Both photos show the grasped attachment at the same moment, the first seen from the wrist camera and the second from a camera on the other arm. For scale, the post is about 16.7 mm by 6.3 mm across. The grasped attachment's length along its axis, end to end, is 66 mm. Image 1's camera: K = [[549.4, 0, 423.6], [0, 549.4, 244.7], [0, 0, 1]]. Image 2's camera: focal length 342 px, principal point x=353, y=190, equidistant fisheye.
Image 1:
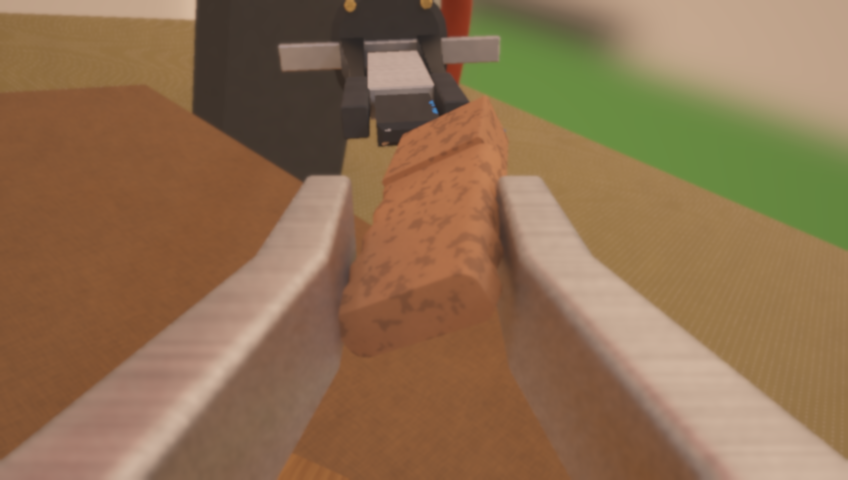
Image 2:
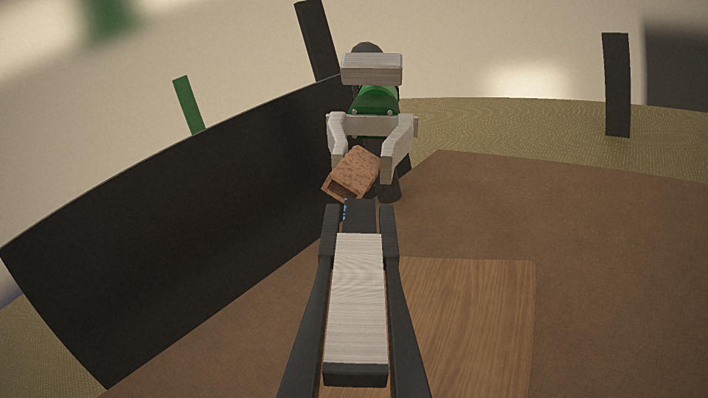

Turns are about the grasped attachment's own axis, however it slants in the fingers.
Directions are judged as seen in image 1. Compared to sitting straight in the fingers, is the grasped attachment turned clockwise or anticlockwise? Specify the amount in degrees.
anticlockwise, 29.2°
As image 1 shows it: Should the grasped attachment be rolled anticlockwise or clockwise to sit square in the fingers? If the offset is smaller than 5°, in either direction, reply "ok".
clockwise
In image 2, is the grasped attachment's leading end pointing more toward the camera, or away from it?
toward
